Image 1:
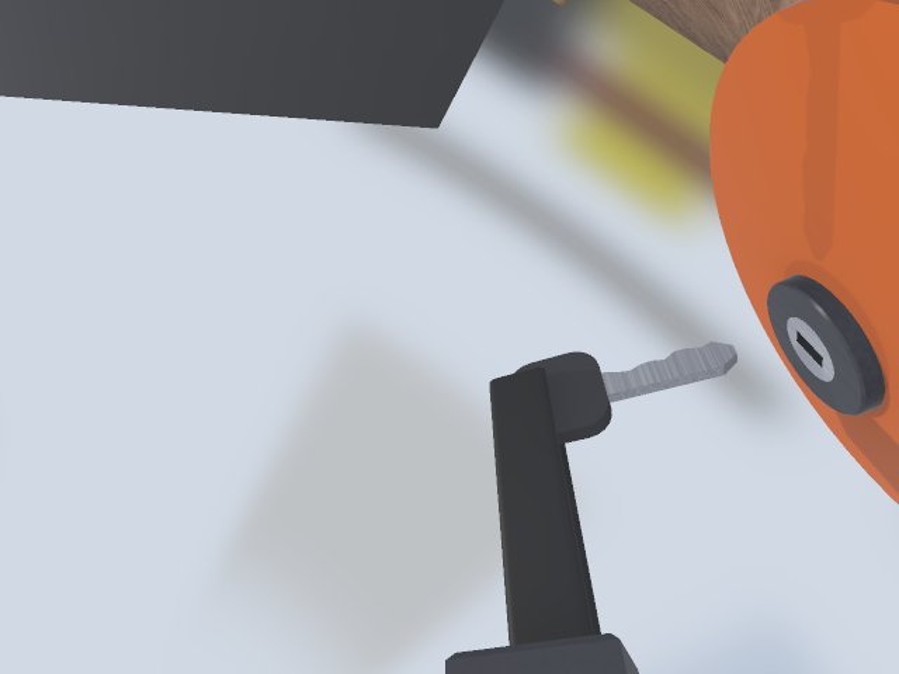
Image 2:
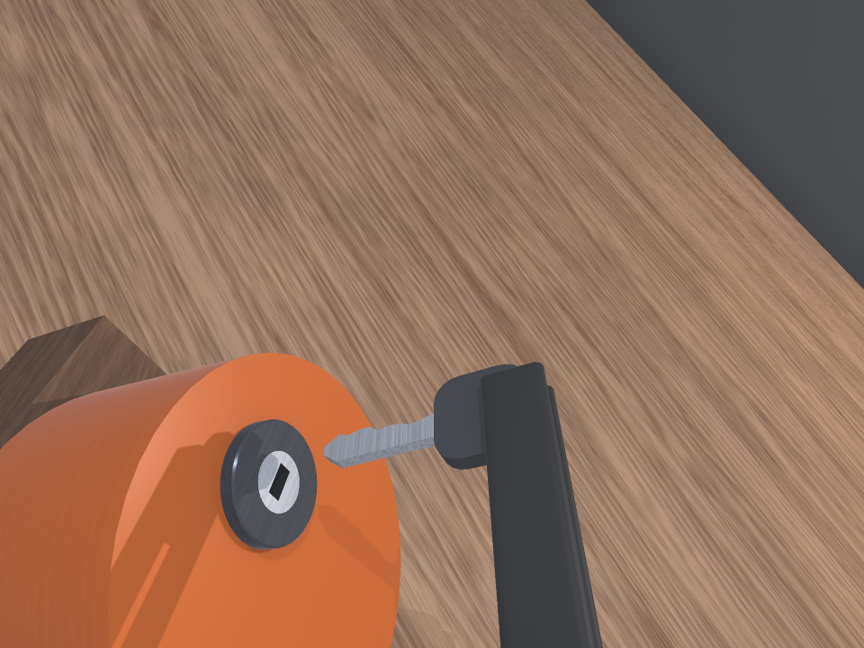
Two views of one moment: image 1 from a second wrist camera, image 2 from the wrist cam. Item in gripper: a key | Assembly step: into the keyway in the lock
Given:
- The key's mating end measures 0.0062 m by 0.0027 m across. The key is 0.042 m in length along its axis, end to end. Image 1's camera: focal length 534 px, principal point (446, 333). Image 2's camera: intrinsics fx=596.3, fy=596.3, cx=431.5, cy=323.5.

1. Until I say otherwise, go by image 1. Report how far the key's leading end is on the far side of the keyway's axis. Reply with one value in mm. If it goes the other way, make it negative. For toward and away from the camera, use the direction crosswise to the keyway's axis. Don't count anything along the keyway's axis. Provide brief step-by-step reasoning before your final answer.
Image 1: tip at (735, 353), keyway at (809, 348)
Image 2: tip at (327, 454), keyway at (279, 481)
Let g be the gap along the axis, d the offset away from image 1's camera, and s the offset downward in image 1
s ≈ -4.2 mm
In image 1 it looks 10.4 mm out along the axis: 0.94 g + 0.33 d + 0.01 s = 10.4
In image 2 it looks -4.1 mm across the axis (down is positive): -0.93 d + 0.37 s = -4.1
Solving: g = 10.1 mm, d = 2.7 mm
=> 2.7
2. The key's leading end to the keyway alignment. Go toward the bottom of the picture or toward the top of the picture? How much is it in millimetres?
Down, 4.2 mm
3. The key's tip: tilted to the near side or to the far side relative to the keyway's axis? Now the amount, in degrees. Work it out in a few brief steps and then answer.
If it were straight, the key would be seen about 76° from end-on
It's seen about 79° from end-on
Its rear end leans 79 - 76 = 3° to the far side, so its tip points to the near side
=> Near side, 3°
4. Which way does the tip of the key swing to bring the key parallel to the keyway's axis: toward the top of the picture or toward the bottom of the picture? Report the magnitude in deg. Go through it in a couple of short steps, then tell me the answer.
Tip at (735, 353)
30 mm back along its center line: (573, 394)
If it were straight, that would be at (581, 418)
The difference has a component of 25.5 px toward the top of the picture
At about 5.24 px/mm, that's 25.5 / 5.24 = 4.9 mm
Its rear end leans asin(4.9 / 30) = 9° that way, so its tip points toward the bottom of the picture
=> Up, 9°
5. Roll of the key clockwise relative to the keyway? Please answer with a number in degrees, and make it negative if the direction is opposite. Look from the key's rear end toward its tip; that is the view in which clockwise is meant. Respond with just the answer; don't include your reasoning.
-4
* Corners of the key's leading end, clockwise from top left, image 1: (732, 345), (736, 352), (737, 362), (733, 354)
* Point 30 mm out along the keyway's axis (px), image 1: (642, 417)
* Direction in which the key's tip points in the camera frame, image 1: [0.92, -0.28, -0.27]
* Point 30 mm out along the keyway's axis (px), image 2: (409, 465)
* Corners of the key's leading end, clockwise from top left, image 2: (324, 446), (331, 454), (330, 462), (323, 454)
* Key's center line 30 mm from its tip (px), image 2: (468, 418)
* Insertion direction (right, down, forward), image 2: [-0.89, 0.21, 0.41]
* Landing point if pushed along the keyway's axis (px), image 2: (287, 460)
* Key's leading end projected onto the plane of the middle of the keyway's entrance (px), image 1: (791, 330)
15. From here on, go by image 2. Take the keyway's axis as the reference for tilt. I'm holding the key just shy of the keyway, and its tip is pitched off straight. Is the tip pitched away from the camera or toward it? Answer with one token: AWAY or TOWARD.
TOWARD
